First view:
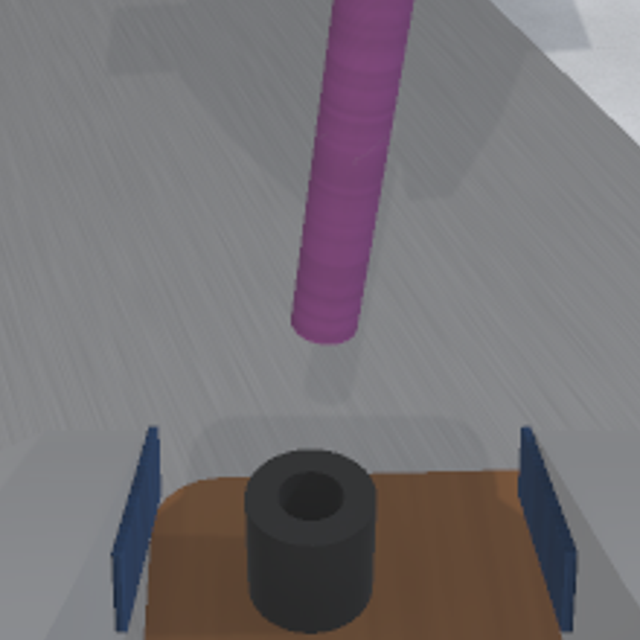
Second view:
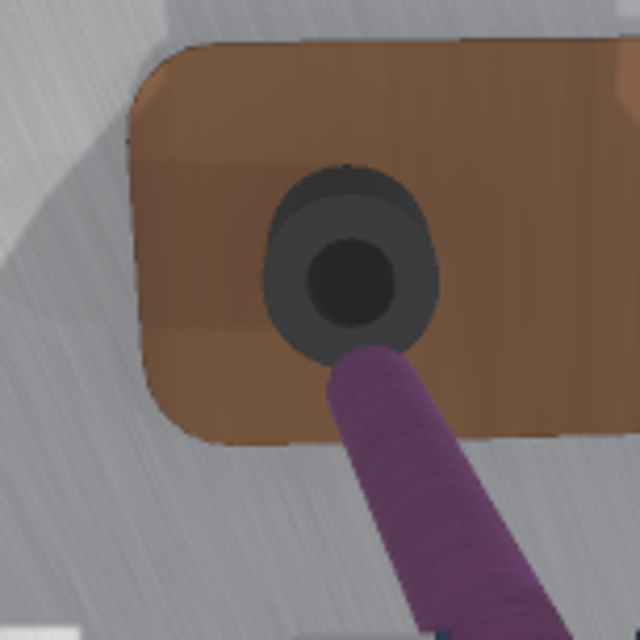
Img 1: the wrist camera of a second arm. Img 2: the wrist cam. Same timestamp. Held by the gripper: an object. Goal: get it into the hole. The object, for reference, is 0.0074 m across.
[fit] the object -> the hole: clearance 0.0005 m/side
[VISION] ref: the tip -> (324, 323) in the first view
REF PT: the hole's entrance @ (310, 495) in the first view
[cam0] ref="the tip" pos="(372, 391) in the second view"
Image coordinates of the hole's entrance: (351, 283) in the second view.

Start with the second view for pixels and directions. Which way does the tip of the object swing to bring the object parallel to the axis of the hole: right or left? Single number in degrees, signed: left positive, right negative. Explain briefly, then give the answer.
Tip at (372, 391)
30 mm back along its center line: (434, 516)
If it were straight, that would be at (382, 519)
The difference has a component of 51.6 px right
At about 15.69 px/mm, that's 51.6 / 15.69 = 3.3 mm
Its rear end leans asin(3.3 / 30) = 6° that way, so its tip points left
Final answer: -6
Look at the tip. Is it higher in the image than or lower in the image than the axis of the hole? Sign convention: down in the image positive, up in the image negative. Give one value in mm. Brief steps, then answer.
Tip at (372, 391), hole at (351, 283)
Gap along the axis ≈ 29.5 mm
Pushed straight in, it lands at (365, 305)
Its miss has a component of 22.4 px down in the image
Scale that way ≈ 10.62 px/mm
Offset = 22.4 / 10.62 = 2.1 mm
Final answer: +2.1
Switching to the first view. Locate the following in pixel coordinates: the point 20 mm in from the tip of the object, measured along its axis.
(347, 168)
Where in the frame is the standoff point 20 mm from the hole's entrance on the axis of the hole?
(311, 375)
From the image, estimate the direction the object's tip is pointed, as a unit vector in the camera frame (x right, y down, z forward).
[-0.12, 0.76, 0.64]
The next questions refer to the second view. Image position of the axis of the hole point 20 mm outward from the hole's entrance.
(353, 336)
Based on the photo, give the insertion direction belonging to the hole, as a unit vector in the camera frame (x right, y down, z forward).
[-0.09, -0.33, 0.94]
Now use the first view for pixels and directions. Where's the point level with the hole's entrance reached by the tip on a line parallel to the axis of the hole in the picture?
(322, 508)
